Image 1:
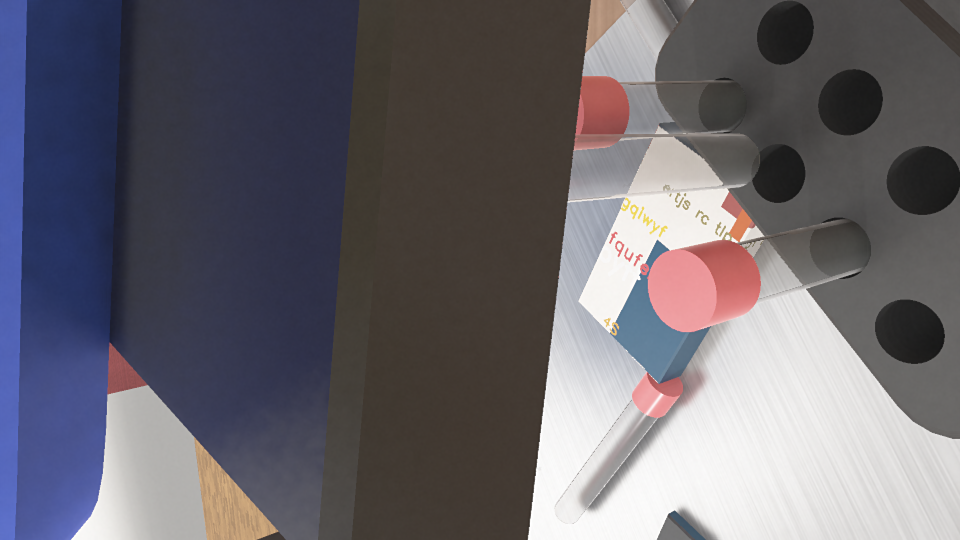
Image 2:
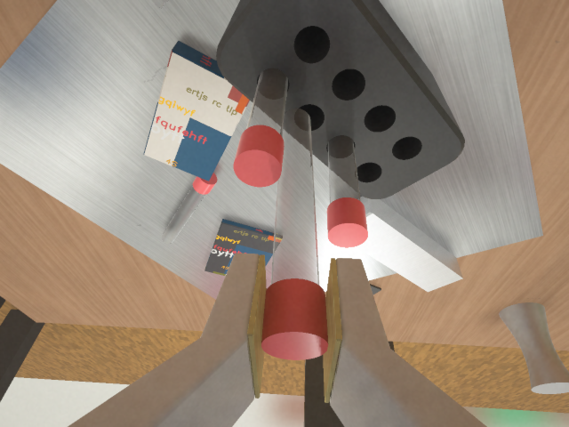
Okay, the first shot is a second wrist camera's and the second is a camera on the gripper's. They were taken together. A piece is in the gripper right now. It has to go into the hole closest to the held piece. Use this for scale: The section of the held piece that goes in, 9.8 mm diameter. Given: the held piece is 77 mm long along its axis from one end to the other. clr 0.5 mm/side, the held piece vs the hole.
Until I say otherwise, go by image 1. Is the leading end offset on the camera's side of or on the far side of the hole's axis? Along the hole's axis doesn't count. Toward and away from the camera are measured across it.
far side

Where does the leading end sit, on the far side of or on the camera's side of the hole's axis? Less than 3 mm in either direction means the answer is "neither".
far side

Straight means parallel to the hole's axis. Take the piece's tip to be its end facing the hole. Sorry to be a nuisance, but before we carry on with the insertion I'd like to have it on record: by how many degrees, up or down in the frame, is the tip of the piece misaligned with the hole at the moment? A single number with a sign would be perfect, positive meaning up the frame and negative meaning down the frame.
-2°

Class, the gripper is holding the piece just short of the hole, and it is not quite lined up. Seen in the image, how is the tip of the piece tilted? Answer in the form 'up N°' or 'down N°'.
down 2°

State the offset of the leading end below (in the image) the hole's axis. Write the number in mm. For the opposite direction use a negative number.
-3.3

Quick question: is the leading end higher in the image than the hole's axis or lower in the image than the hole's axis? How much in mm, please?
higher, 3.3 mm

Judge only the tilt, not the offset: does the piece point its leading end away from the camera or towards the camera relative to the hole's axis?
away

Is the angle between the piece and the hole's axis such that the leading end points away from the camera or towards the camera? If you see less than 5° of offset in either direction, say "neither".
neither
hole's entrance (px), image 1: [777, 173]
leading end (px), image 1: [737, 160]
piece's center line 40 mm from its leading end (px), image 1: [588, 167]
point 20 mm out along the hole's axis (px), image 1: [709, 183]
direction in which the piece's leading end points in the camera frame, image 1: [0.78, -0.12, 0.61]
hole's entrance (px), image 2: [309, 118]
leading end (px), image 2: [296, 120]
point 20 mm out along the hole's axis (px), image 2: [308, 153]
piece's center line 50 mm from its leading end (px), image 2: [295, 230]
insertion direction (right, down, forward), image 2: [0.07, -0.74, 0.67]
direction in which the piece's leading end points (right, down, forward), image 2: [0.03, -0.71, 0.70]
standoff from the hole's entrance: 5.8 mm
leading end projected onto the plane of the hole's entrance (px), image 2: [296, 111]
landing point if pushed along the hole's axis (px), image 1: [756, 158]

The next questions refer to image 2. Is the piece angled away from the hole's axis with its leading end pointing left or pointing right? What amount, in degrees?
left, 2°

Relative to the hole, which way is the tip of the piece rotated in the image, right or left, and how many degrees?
Left, 2 degrees
